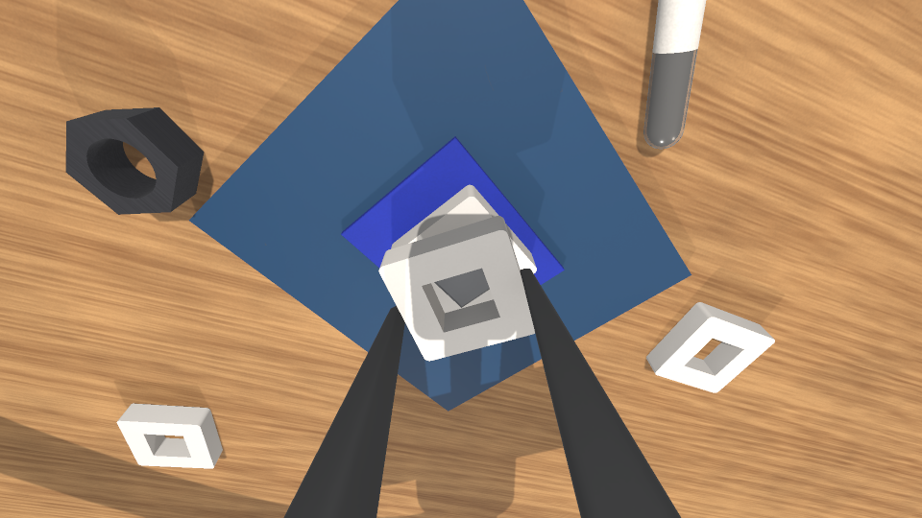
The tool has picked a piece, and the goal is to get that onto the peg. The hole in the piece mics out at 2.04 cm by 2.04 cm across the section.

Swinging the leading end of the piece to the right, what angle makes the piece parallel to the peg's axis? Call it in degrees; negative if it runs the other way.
-2

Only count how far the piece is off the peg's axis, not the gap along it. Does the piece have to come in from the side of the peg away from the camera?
No

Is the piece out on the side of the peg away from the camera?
No

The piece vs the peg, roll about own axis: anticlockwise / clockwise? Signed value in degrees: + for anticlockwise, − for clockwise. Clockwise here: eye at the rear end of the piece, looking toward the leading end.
-20

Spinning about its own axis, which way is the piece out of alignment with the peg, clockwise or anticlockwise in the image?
It's out clockwise.

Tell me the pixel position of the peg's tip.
[464, 284]

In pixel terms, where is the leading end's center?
[461, 283]

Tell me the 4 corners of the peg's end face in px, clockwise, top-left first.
[436, 282], [467, 260], [492, 286], [462, 306]

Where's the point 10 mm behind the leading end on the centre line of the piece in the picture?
[461, 300]

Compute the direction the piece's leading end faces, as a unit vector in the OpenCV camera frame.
[0.00, -0.49, 0.87]

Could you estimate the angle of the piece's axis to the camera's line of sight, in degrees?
33°

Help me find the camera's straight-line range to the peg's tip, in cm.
14.2 cm

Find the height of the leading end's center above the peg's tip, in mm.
1.6 mm

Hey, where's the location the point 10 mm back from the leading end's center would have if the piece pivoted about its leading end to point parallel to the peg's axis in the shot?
[462, 301]

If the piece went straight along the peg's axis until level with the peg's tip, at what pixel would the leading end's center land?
[461, 280]

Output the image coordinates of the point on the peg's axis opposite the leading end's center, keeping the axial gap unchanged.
[465, 287]
